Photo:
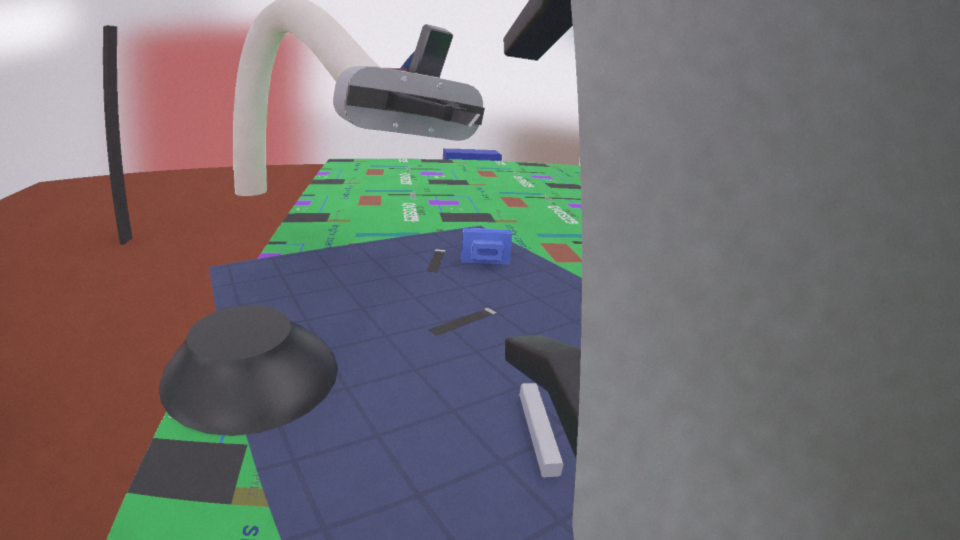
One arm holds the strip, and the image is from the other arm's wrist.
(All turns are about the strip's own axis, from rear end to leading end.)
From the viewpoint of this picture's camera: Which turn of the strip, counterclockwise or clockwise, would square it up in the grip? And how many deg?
counterclockwise, 29°
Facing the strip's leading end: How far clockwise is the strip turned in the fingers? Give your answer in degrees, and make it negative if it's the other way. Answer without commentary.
29
